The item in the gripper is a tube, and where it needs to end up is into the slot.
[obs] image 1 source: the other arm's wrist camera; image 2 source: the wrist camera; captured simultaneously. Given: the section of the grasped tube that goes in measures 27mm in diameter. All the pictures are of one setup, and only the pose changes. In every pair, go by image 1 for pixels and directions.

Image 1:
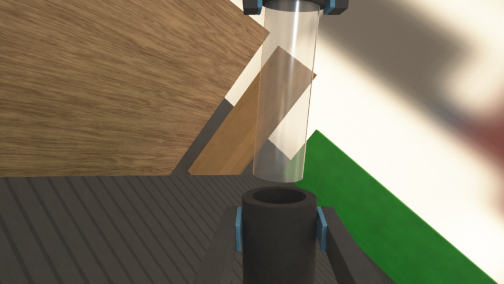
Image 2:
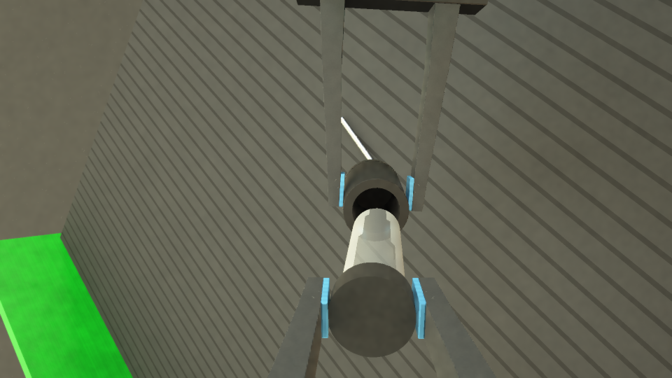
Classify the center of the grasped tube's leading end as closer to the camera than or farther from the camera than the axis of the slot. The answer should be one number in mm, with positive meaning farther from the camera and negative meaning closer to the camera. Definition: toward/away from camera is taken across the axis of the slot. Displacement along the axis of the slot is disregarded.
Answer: 9.3
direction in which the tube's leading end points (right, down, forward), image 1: [-0.07, 0.98, 0.18]

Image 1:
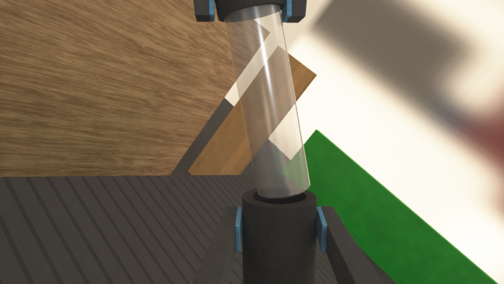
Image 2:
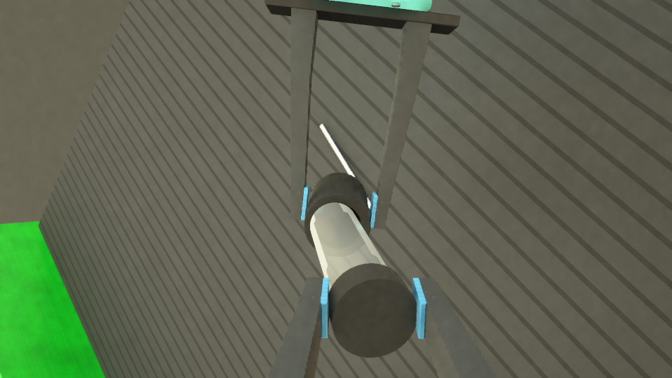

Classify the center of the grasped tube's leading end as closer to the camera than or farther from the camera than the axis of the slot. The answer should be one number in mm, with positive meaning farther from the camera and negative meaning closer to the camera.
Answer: -2.0
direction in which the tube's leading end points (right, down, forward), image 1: [0.19, 0.97, 0.15]

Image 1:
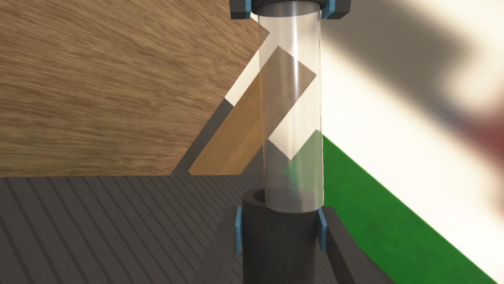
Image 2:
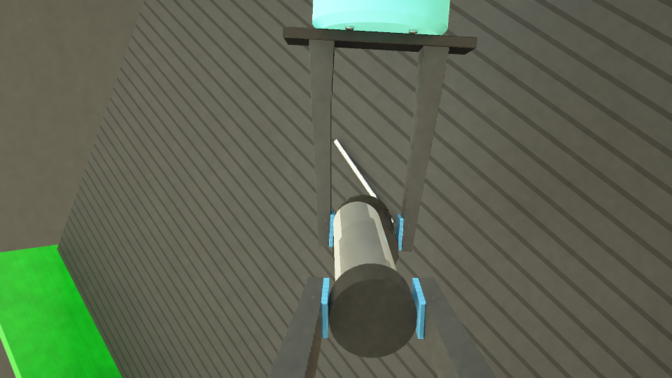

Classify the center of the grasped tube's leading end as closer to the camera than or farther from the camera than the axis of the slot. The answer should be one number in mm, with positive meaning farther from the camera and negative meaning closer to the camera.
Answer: -16.9
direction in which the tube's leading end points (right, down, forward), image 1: [0.05, 0.99, 0.14]

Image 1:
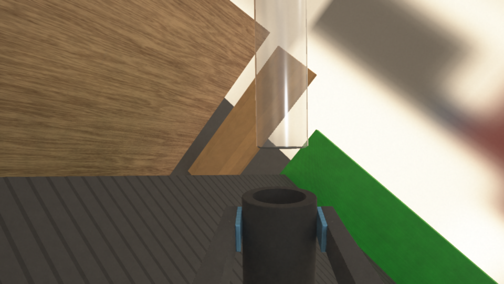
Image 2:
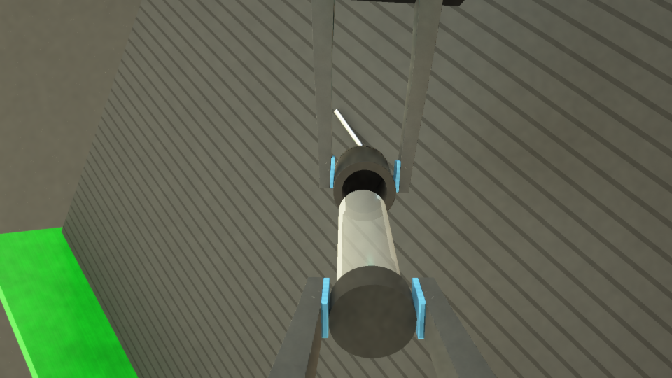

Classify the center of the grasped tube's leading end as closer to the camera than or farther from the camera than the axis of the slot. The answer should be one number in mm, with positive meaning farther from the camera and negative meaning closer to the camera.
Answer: 4.5
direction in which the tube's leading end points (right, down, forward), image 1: [0.02, 1.00, 0.05]

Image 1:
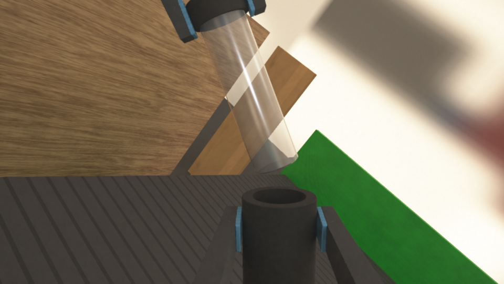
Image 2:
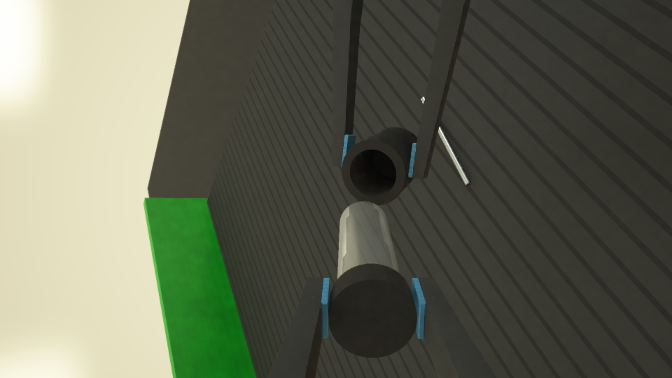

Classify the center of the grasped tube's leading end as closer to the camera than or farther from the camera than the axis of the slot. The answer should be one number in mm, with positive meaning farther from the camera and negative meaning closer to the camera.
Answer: 27.1
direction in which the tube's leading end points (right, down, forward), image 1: [0.36, 0.92, 0.13]

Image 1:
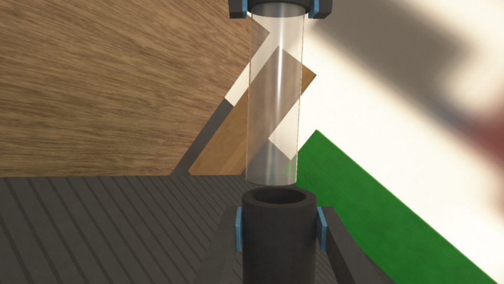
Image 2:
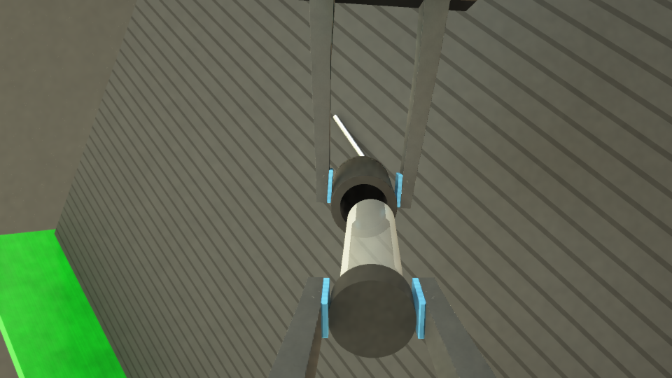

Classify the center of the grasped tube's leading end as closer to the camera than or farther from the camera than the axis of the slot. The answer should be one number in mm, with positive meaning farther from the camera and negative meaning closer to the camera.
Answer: 5.7
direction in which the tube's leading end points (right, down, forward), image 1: [-0.04, 0.99, 0.11]
